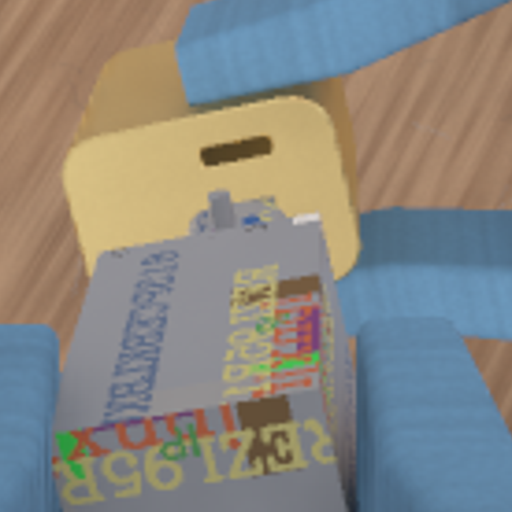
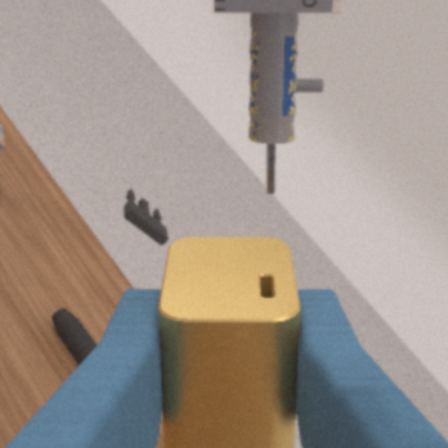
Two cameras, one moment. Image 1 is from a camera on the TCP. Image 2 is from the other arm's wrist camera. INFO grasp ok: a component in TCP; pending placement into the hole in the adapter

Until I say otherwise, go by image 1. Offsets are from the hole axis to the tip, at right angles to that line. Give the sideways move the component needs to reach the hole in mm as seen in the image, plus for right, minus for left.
-1.6 mm
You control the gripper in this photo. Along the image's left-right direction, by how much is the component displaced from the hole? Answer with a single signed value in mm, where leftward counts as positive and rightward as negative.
-1.6 mm
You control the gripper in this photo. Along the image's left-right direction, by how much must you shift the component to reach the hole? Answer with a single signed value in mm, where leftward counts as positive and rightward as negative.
+1.6 mm
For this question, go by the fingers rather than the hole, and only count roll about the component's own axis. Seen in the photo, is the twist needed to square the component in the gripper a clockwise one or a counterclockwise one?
It's a clockwise twist.
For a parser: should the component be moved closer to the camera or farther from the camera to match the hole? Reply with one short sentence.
It should be moved farther from the camera.
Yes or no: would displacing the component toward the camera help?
No
